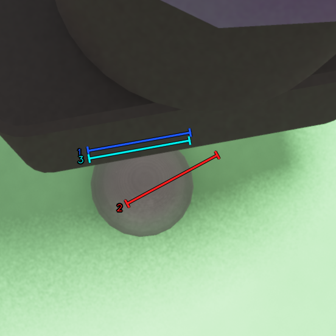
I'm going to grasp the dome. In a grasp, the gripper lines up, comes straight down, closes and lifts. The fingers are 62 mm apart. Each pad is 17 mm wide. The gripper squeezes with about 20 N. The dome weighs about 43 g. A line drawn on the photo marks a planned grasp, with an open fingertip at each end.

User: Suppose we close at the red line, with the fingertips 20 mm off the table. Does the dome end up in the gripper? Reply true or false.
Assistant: false
